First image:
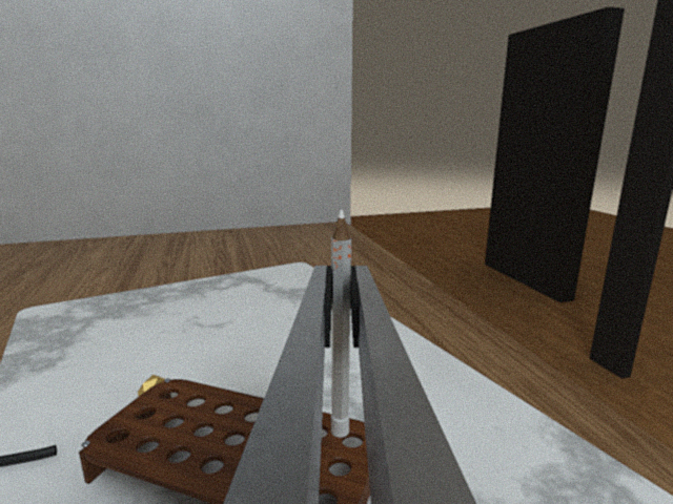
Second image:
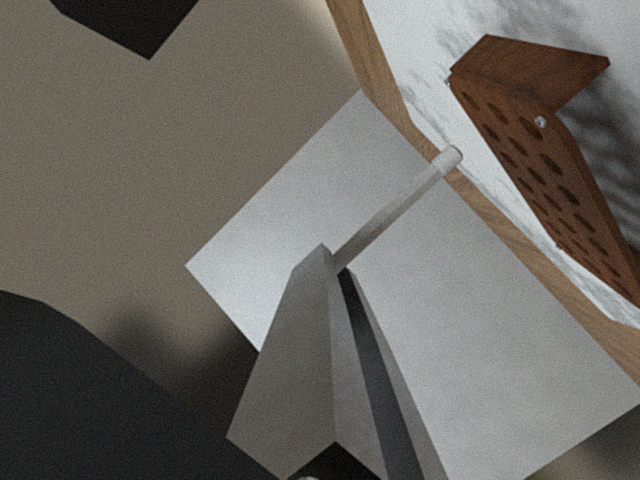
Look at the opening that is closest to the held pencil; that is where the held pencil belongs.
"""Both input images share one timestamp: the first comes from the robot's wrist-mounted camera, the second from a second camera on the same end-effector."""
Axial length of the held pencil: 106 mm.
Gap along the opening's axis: 19.9 mm
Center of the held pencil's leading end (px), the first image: (340, 432)
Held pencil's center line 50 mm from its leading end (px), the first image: (340, 338)
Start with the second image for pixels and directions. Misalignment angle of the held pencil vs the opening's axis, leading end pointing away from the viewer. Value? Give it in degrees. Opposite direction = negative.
3
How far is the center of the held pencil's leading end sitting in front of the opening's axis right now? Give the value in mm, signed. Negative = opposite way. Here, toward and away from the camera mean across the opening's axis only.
0.6
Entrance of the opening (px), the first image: (339, 466)
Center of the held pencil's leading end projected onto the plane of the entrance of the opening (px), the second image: (498, 114)
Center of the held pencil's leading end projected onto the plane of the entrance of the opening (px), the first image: (340, 467)
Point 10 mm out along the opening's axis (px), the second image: (476, 132)
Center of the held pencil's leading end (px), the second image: (457, 150)
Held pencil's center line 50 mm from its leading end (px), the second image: (365, 236)
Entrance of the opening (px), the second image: (497, 114)
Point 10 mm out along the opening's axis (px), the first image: (339, 448)
